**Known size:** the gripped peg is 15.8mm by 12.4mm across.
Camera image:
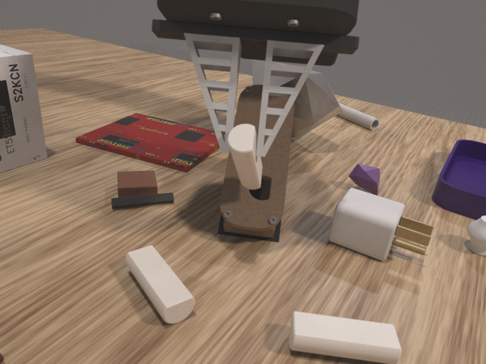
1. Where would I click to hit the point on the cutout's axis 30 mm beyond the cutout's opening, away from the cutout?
[265, 163]
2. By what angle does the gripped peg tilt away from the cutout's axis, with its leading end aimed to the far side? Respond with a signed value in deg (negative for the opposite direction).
2
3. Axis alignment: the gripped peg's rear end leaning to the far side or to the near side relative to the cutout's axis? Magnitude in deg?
near side, 2°
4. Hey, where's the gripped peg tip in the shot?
[253, 177]
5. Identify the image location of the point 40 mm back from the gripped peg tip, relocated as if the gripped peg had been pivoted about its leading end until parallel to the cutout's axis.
[256, 139]
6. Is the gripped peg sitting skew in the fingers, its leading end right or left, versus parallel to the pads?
right
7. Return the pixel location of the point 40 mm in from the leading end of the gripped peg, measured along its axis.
[244, 141]
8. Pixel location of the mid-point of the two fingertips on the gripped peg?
[243, 154]
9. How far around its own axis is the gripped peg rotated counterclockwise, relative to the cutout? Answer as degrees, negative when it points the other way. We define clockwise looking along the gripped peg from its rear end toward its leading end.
2
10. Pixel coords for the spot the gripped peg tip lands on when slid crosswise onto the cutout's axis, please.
[263, 179]
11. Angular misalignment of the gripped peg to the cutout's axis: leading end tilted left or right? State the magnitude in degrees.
right, 8°
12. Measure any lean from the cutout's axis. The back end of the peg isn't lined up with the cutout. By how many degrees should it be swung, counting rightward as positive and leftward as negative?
+8°
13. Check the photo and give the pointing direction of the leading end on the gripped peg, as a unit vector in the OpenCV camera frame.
[0.13, 0.41, 0.90]
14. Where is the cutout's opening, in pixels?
[262, 187]
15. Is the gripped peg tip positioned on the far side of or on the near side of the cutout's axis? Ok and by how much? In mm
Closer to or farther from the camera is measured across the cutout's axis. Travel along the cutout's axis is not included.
far side, 1.0 mm
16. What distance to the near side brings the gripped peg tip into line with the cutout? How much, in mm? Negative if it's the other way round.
1.0
